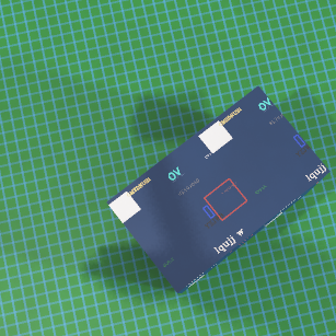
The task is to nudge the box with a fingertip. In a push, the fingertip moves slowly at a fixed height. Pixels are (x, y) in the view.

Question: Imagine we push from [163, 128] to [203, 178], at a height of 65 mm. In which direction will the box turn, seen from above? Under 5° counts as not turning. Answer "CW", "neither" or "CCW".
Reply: neither
